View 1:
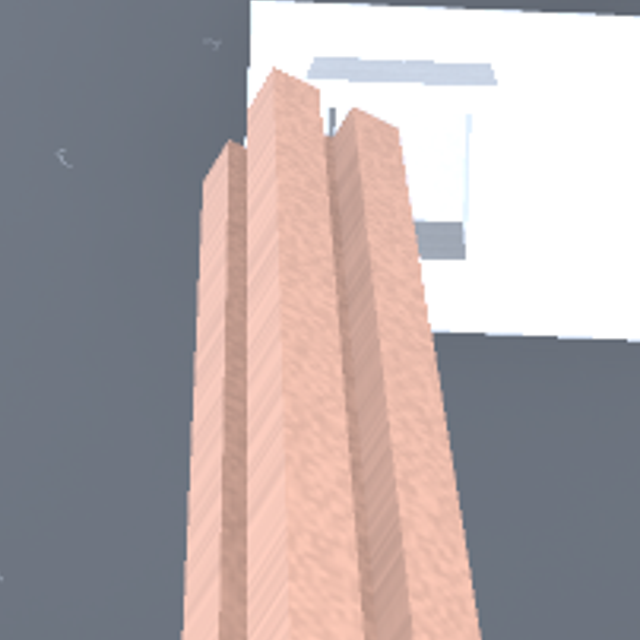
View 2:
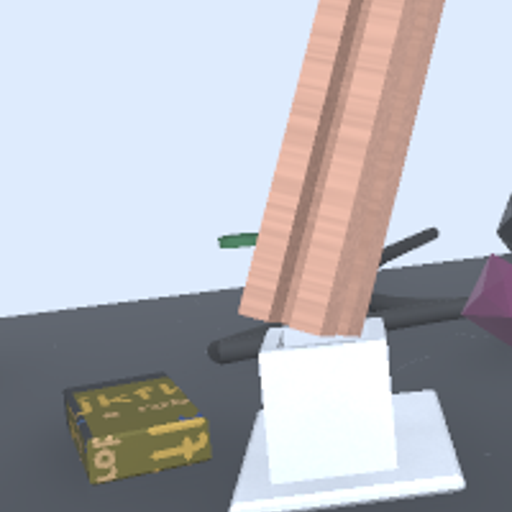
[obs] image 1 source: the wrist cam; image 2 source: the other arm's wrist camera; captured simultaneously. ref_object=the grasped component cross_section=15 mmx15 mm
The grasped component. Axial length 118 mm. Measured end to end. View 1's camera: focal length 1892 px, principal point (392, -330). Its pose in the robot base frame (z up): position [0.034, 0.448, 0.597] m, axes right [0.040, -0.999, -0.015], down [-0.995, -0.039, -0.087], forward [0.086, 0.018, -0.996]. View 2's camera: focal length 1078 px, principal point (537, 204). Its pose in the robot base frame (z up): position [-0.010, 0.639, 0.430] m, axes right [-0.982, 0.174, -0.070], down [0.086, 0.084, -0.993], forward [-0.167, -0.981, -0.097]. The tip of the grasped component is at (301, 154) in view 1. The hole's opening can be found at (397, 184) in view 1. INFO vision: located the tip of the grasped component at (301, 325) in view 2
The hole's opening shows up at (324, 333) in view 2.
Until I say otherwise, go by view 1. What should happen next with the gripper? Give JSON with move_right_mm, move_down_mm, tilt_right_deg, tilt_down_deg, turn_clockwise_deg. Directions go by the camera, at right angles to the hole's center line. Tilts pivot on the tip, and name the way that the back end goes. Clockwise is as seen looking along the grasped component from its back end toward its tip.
{"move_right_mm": 10.0, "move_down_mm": 3.6, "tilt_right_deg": -5, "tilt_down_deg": -19, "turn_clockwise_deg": -27}
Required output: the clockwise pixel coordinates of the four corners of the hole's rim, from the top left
(328, 107), (471, 114), (466, 261), (322, 254)
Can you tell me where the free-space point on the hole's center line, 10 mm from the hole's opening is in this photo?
(396, 202)
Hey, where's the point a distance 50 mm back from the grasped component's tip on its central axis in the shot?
(318, 466)
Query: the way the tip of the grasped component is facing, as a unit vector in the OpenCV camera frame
[-0.07, -0.24, 0.97]
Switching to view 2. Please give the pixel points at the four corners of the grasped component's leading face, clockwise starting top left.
(238, 313), (284, 316), (360, 337), (319, 336)
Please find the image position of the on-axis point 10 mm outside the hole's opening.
(319, 277)
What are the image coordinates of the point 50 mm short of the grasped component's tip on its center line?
(375, 34)
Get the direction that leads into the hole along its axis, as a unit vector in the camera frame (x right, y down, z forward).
[0.07, 0.99, 0.10]
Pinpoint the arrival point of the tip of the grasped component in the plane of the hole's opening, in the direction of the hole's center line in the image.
(303, 348)
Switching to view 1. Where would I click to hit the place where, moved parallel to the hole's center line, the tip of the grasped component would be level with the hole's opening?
(303, 149)
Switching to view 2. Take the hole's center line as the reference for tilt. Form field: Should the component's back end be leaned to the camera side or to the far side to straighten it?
The back end should be leaned 5° to the camera side.
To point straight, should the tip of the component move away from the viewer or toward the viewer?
away
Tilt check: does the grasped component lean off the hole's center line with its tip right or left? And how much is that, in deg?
Left, 19°
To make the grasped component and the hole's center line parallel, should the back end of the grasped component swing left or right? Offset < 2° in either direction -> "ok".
Left
